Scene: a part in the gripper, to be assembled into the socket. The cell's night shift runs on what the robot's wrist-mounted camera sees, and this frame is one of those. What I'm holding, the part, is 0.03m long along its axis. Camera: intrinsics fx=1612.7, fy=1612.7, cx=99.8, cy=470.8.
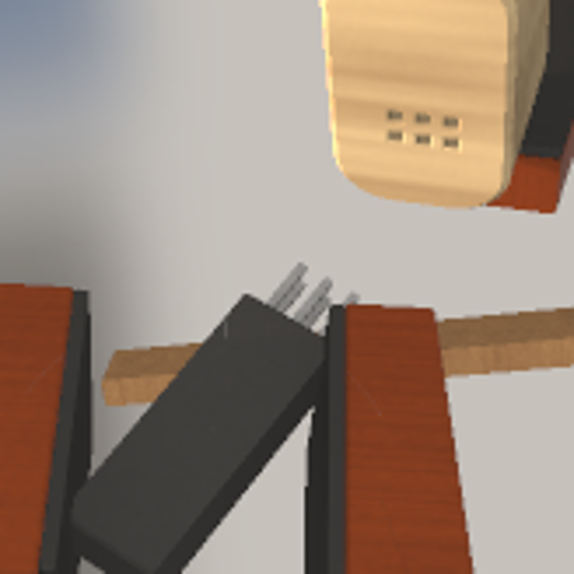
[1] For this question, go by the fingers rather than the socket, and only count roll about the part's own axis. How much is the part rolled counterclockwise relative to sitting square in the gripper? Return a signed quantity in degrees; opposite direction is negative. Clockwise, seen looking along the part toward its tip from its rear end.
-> 3
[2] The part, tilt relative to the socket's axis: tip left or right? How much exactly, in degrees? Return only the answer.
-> 17° right
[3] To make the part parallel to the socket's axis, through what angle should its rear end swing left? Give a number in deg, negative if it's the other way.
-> -17
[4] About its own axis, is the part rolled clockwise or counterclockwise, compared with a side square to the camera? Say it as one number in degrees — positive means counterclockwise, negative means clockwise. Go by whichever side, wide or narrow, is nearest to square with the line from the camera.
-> 18
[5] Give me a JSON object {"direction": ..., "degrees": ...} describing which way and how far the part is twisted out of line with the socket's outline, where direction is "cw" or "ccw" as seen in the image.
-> {"direction": "cw", "degrees": 9}
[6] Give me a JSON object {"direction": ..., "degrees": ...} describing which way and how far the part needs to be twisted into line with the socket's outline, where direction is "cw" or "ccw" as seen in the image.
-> {"direction": "ccw", "degrees": 9}
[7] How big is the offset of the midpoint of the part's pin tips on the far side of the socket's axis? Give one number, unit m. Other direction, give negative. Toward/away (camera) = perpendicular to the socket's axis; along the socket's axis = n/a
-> -0.0026
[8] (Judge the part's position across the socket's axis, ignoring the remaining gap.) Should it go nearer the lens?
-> No
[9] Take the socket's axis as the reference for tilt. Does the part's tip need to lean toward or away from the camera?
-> It needs to lean away from the camera.
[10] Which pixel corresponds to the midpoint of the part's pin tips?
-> (328, 290)
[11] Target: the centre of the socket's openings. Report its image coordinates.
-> (422, 130)
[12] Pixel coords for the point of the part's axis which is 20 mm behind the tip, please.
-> (185, 465)
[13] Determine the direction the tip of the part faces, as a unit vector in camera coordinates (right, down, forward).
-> [0.60, -0.72, 0.34]
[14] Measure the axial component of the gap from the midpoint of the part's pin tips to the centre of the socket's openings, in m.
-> 0.0224
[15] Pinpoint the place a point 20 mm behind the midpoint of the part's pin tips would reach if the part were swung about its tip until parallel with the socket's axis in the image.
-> (256, 487)
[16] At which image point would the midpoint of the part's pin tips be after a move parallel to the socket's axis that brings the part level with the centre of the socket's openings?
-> (397, 100)
